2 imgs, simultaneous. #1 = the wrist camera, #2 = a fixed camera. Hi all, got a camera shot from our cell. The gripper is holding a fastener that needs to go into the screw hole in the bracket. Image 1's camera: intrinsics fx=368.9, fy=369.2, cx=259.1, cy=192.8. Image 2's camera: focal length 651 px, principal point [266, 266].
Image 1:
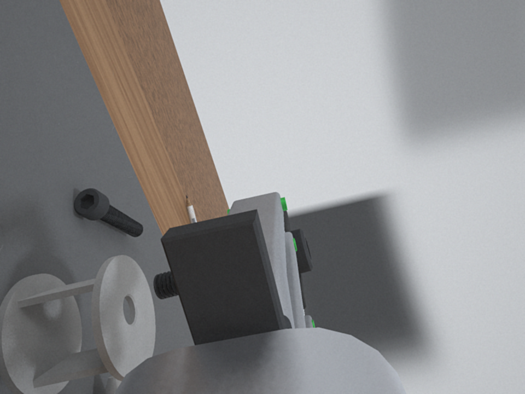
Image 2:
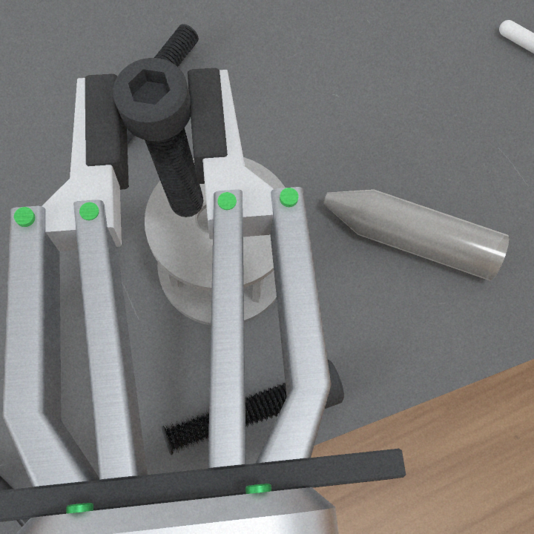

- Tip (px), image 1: [159, 286]
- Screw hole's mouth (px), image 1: [130, 309]
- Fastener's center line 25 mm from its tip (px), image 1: [210, 273]
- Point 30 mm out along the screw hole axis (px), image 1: [191, 296]
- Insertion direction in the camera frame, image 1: [-0.97, 0.23, 0.05]
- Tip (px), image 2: [186, 202]
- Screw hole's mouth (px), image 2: [214, 217]
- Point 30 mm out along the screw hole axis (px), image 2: [211, 176]
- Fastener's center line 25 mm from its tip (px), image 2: [176, 169]
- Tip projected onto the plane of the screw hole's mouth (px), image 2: [190, 225]
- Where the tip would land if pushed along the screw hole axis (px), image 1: [122, 295]
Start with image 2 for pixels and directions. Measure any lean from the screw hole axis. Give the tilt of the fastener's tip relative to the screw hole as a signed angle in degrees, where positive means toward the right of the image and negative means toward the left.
+4°
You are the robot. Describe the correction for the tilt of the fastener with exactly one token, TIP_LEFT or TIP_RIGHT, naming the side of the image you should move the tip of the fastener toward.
TIP_LEFT
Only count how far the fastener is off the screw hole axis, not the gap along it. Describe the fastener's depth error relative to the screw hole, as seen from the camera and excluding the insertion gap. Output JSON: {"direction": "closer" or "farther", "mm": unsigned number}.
{"direction": "closer", "mm": 2.2}
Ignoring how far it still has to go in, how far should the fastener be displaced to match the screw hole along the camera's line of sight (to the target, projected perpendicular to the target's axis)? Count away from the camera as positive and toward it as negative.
+2.2 mm
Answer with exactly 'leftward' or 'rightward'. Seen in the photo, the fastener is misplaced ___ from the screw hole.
leftward
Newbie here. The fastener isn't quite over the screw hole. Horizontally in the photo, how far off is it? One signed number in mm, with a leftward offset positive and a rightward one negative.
+9.4 mm
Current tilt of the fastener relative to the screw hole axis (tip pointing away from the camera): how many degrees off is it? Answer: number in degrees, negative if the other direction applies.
4
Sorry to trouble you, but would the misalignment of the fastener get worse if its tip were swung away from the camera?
Yes
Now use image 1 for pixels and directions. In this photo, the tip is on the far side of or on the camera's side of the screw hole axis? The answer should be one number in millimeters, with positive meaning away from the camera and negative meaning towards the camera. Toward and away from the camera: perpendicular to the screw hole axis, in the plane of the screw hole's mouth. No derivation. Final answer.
-6.3
